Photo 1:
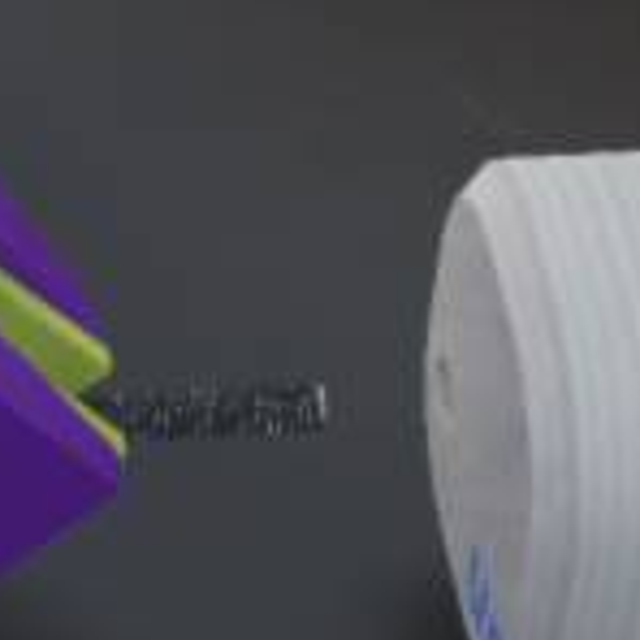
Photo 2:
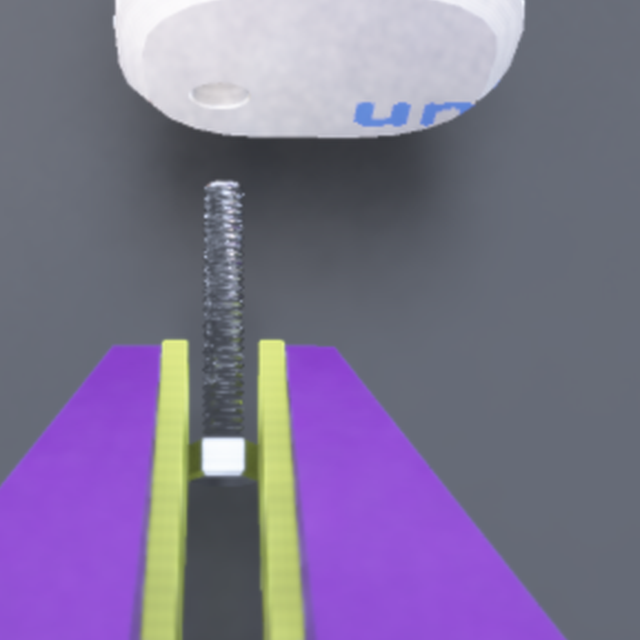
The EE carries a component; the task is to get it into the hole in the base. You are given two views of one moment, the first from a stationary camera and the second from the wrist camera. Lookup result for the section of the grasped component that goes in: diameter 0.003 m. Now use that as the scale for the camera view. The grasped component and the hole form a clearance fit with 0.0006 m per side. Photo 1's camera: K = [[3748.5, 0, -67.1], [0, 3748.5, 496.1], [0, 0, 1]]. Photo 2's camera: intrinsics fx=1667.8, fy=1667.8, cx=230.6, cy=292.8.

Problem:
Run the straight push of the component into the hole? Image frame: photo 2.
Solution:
Yes. It's lined up and straight, so push it straight in.
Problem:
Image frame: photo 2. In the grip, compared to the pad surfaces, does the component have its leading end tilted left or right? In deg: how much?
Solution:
0 degrees
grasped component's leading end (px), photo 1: (321, 406)
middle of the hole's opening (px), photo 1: (444, 395)
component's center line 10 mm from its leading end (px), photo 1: (152, 416)
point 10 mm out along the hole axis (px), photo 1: (277, 405)
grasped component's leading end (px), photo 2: (223, 187)
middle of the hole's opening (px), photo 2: (220, 96)
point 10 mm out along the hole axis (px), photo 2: (219, 220)
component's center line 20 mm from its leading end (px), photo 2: (223, 453)
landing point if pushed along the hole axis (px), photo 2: (224, 96)
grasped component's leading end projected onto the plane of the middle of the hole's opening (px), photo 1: (445, 399)
